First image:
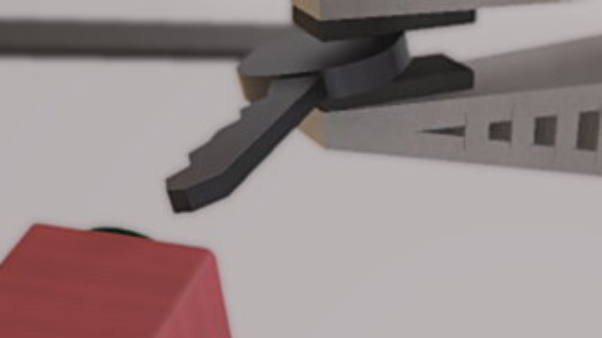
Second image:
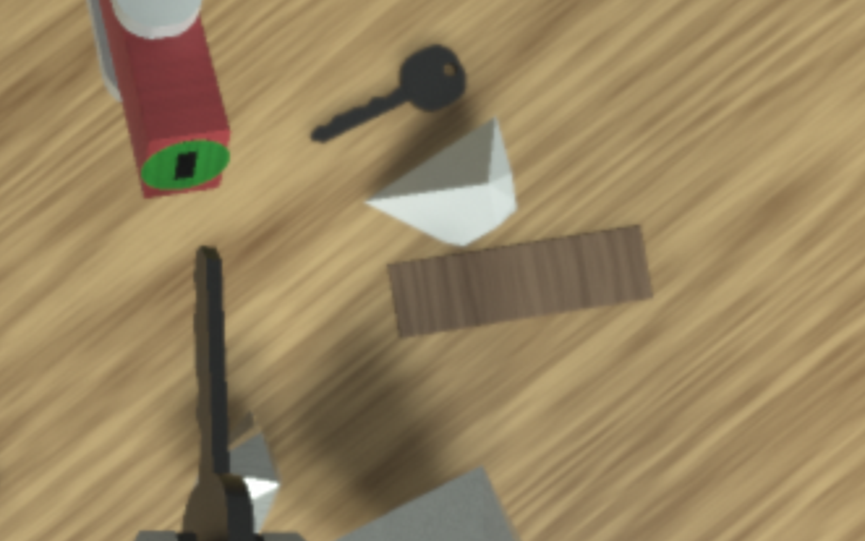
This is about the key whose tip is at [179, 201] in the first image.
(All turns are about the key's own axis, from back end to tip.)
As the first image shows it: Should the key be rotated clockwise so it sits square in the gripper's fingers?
yes

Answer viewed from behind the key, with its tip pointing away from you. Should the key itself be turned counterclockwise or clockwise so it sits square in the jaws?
counterclockwise

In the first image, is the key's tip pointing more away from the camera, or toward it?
toward

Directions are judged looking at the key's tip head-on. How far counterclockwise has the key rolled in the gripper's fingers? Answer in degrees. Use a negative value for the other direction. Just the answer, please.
13
